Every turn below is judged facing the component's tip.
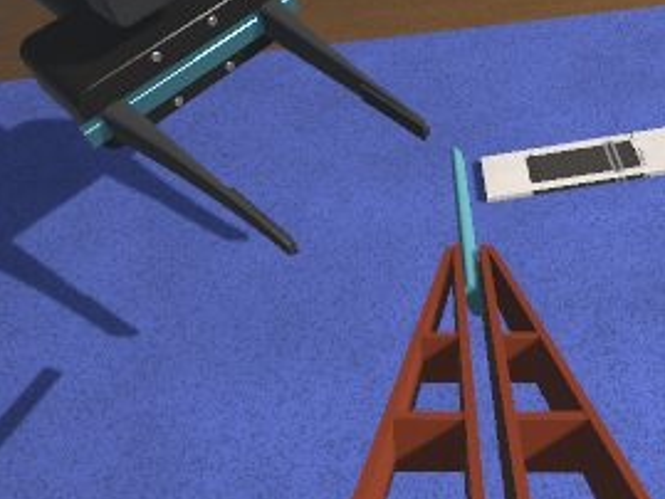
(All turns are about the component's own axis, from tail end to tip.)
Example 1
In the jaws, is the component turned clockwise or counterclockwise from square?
clockwise
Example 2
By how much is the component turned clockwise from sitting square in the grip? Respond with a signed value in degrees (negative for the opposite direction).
19
